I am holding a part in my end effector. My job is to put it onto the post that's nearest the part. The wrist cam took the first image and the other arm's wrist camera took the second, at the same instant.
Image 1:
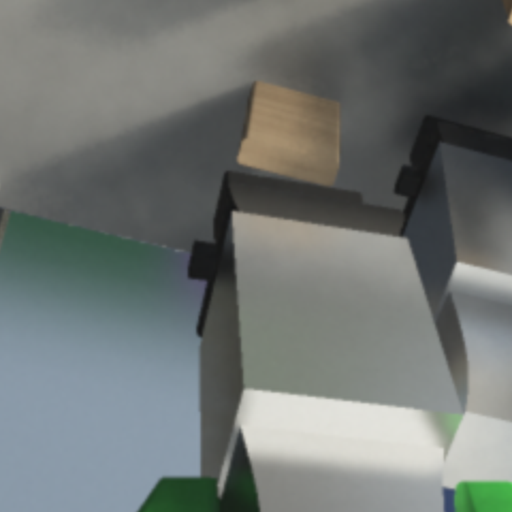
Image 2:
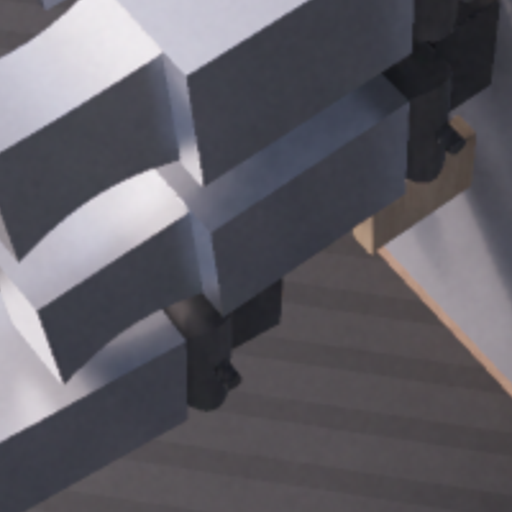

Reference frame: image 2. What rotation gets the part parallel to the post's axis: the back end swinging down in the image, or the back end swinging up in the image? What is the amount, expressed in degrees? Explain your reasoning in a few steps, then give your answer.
Leading end at [267, 267]
30 mm back along its center line: [102, 355]
If it were straight, that would be at [109, 374]
The difference has a component of 19.2 px up in the image
At about 6.64 px/mm, that's 19.2 / 6.64 = 2.9 mm
Its back end leans asin(2.9 / 30) = 6° that way, so its leading end points down in the image
Final answer: 6 degrees down
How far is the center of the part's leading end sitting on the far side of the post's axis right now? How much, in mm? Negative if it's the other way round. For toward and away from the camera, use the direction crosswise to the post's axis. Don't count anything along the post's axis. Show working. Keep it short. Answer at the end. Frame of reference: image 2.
Image 2: leading end at [267, 267], post at [363, 220]
Image 1: leading end at [287, 207], post at [288, 162]
Let g be the gap along the axis, d the offset away from image 2's camera, and s the offset downward in image 2
s ≈ -2.2 mm
In image 2 it looks 16.7 mm out along the axis: 0.94 g + 0.33 d = 16.7
In image 1 it looks 0.5 mm across the axis (right is positive): -0.81 d - 0.59 s = 0.5
Solving: g = 17.4 mm, d = 1.0 mm
Final answer: 1.0
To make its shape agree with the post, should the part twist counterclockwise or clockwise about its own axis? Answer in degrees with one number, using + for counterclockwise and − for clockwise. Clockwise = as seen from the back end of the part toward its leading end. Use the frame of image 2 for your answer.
-2
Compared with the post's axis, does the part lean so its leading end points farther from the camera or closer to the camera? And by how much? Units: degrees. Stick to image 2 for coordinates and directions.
5 degrees farther
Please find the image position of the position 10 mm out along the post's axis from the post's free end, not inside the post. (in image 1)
[285, 195]
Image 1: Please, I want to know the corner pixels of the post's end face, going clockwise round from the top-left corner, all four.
[243, 137], [340, 162], [332, 187], [236, 163]
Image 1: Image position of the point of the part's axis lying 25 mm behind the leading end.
[303, 309]
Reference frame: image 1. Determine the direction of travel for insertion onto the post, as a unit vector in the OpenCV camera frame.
[0.02, -0.55, 0.83]
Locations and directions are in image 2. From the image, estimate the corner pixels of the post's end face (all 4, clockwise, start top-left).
[353, 182], [372, 203], [372, 256], [353, 236]
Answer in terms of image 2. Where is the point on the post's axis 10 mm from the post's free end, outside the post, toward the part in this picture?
[313, 253]
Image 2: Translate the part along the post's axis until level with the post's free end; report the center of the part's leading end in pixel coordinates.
[353, 209]
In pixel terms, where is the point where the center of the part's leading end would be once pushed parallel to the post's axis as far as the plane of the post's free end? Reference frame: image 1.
[292, 149]
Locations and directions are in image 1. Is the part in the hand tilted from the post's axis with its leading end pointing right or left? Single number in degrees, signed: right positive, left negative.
-7
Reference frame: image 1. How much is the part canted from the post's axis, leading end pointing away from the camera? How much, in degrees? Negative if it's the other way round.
2
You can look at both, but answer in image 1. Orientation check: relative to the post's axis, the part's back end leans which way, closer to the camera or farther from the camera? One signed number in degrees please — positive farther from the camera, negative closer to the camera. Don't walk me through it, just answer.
-2
